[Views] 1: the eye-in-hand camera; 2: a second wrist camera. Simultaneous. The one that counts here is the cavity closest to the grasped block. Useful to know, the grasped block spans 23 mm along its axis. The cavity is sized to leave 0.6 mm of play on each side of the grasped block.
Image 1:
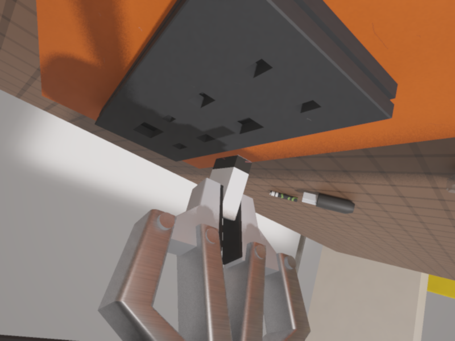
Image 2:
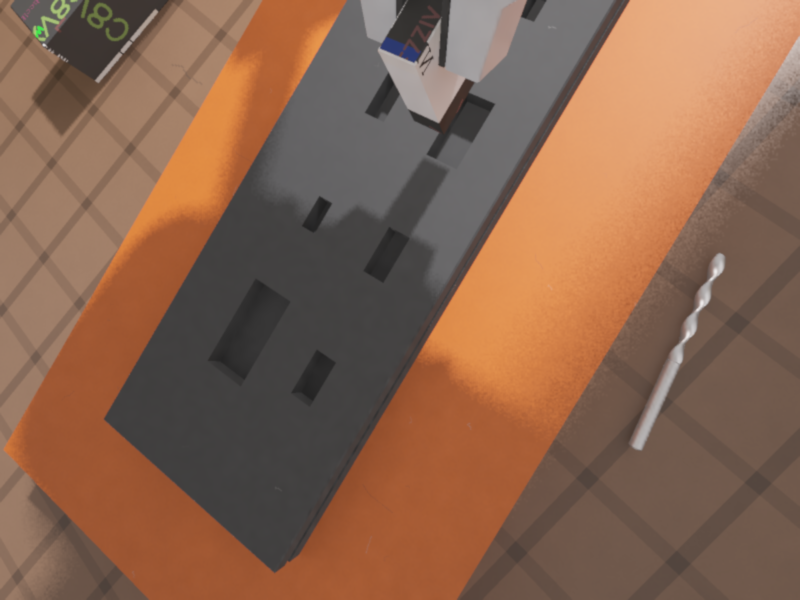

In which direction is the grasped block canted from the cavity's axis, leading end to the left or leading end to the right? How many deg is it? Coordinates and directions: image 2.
0 deg
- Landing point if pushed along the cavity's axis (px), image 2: (461, 129)
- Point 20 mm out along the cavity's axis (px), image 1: (228, 171)
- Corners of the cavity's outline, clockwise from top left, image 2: (464, 90), (495, 103), (456, 169), (426, 154)
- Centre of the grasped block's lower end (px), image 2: (449, 93)
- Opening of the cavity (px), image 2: (460, 129)
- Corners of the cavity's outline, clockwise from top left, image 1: (224, 125), (248, 117), (264, 127), (239, 134)
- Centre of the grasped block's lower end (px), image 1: (233, 160)
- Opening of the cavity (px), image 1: (243, 126)
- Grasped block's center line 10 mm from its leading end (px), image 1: (225, 183)
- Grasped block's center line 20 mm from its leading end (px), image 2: (426, 24)
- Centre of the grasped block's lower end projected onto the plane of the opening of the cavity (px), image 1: (244, 126)
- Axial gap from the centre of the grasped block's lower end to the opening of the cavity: 14.9 mm
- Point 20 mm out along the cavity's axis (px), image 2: (442, 78)

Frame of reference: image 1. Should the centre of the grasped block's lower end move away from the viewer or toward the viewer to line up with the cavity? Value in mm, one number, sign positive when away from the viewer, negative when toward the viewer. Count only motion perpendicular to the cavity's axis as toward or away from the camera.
-0.1
